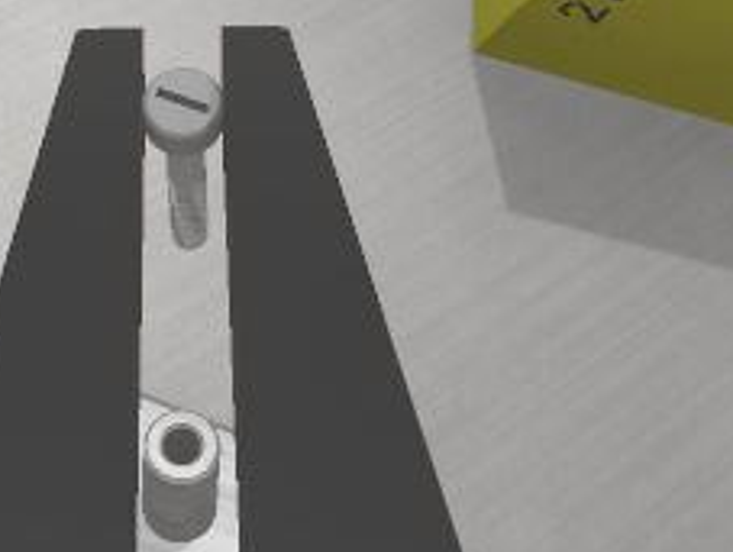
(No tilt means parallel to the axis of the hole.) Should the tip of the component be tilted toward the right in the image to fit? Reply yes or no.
no

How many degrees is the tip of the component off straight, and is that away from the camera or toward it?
5°, away from the camera

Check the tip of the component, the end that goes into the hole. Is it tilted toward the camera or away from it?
Away from it

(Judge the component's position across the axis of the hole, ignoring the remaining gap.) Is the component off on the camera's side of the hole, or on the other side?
the other side
